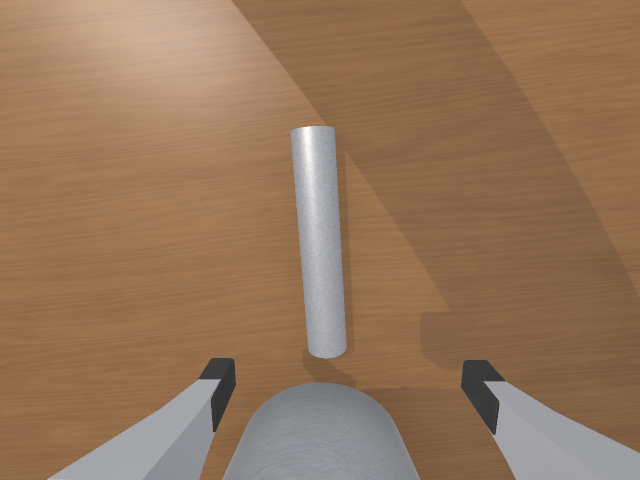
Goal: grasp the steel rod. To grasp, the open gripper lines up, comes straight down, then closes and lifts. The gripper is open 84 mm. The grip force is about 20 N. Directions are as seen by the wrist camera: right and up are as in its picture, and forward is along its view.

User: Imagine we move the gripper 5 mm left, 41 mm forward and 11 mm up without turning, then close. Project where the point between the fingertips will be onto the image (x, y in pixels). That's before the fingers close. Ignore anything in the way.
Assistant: (330, 316)

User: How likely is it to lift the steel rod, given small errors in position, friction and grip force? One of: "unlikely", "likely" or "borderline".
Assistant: unlikely
